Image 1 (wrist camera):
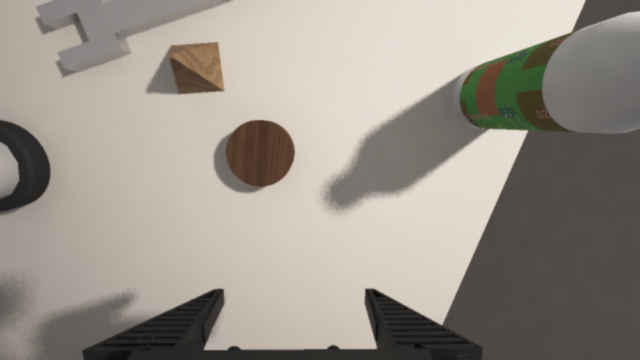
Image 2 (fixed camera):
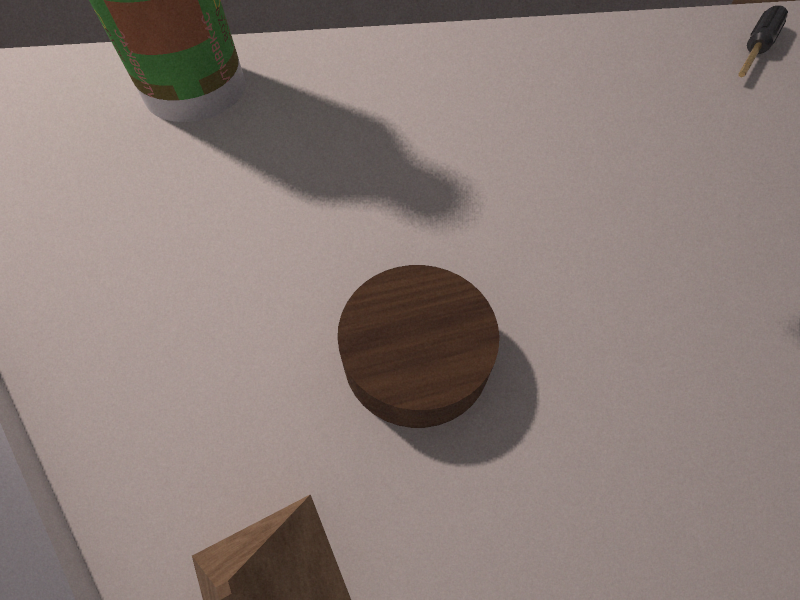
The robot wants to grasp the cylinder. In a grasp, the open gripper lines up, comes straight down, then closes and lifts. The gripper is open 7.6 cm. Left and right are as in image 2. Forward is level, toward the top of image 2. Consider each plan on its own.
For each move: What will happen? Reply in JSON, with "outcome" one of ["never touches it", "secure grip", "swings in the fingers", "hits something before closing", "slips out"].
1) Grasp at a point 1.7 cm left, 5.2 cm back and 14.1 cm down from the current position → {"outcome": "slips out"}
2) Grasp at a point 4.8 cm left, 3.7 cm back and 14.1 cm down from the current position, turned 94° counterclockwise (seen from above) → {"outcome": "slips out"}
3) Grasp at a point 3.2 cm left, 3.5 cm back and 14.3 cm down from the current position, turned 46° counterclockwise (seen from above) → {"outcome": "slips out"}
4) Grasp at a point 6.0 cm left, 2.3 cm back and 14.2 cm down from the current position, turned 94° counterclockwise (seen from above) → {"outcome": "never touches it"}
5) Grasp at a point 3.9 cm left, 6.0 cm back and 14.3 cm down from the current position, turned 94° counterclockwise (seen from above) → {"outcome": "secure grip"}
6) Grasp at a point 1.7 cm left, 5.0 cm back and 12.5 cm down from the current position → {"outcome": "never touches it"}
